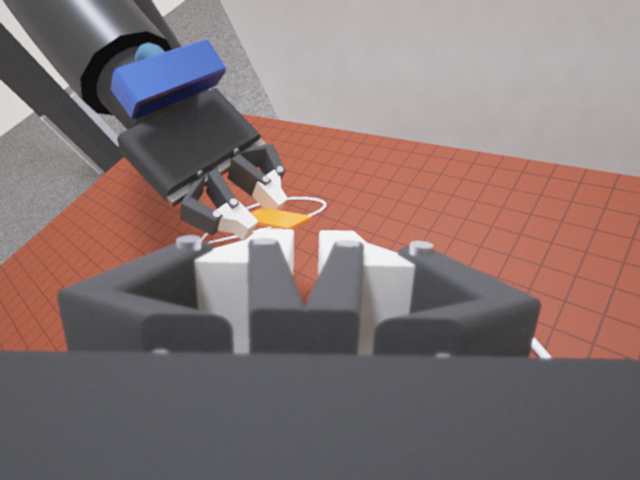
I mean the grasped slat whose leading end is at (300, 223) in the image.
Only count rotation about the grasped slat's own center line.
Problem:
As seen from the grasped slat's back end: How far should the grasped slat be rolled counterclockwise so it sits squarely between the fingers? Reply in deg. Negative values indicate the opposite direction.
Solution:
-12.9
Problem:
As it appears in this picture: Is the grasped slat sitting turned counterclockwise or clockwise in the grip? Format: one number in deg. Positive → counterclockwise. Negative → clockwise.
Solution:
-12.9
